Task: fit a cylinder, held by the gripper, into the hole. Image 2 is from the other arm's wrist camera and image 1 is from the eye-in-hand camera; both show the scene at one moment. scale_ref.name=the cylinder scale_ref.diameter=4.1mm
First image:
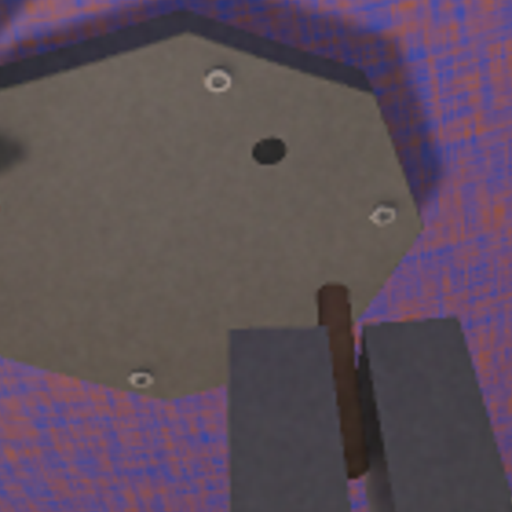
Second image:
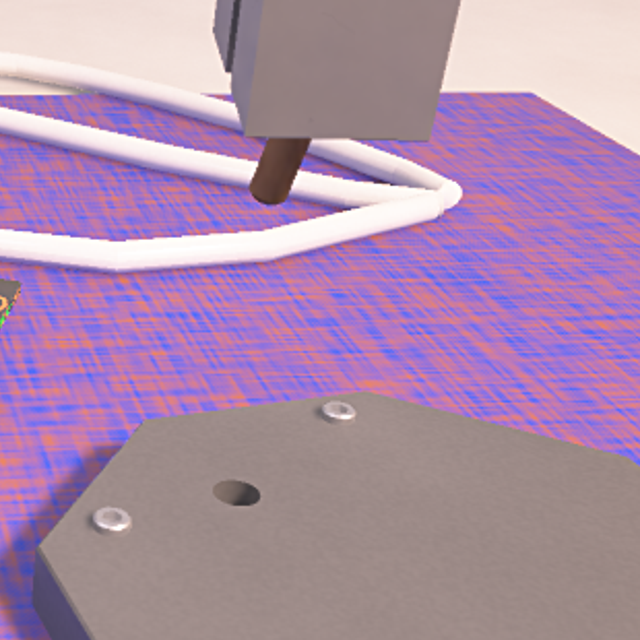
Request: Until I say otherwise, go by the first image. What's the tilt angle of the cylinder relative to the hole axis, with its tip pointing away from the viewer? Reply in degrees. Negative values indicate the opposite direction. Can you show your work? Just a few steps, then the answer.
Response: Tip at [331, 288]
20 mm back along its center line: [345, 416]
If it were straight, that would be at [368, 395]
The difference has a component of 16.6 px away from the viewer
At about 4.96 px/mm, that's 16.6 / 4.96 = 3.3 mm
Its back end leans asin(3.3 / 20) = 9° that way, so its tip points toward the viewer
Answer: -9
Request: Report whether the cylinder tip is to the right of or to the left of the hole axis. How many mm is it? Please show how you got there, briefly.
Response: Tip at [331, 288], hole at [269, 151]
Gap along the axis ≈ 34.8 mm
Pushed straight in, it lands at [284, 144]
Its miss has a component of 16.7 px to the right
Scale that way ≈ 6.51 px/mm
Offset = 16.7 / 6.51 = 2.6 mm
Answer: Right, 2.6 mm
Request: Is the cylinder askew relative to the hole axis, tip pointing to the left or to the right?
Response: Right
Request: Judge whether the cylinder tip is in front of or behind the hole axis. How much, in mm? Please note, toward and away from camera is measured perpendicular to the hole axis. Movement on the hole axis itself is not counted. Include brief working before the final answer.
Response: The first image: tip at [331, 288], hole at [269, 151]
The second image: tip at [265, 199], hole at [236, 493]
Let g be the gap along the axis, d the offset away from the first image's camera, and s the offset to the right in the first image
s ≈ 2.6 mm
In the first image it looks 20.3 mm out along the axis: 0.6 g + 0.8 d - 0.01 s = 20.3
In the second image it looks 30.6 mm out along the axis: 0.85 g + 0.24 d + 0.47 s = 30.6
Solving: g = 34.7 mm, d = -0.7 mm
Answer: In front, 0.7 mm
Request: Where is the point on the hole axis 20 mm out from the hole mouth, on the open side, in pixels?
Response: [292, 229]
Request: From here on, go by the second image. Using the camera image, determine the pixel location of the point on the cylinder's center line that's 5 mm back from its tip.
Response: [282, 156]
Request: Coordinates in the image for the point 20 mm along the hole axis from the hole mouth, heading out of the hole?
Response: [260, 336]
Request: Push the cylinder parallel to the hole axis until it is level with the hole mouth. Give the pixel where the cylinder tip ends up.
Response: [223, 481]
